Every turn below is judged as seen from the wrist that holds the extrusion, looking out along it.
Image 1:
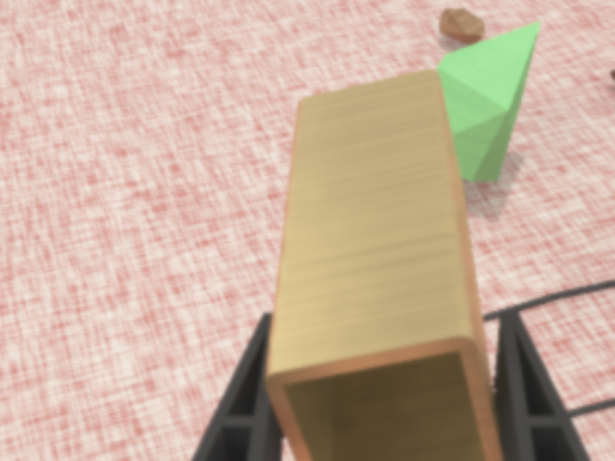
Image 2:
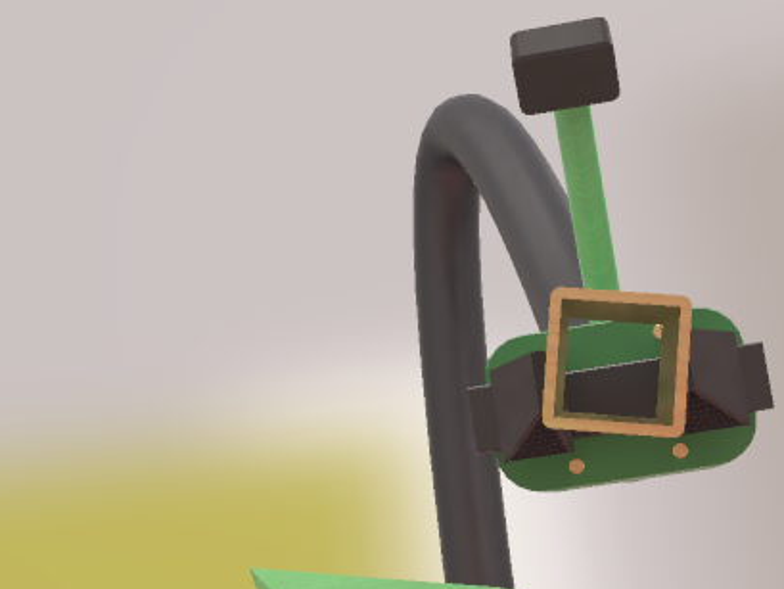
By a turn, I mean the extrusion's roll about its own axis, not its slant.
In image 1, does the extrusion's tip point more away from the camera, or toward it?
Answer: away
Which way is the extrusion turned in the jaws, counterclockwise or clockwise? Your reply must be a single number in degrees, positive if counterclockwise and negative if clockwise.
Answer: 13
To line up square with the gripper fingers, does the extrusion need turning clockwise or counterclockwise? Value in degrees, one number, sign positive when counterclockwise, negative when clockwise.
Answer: -13
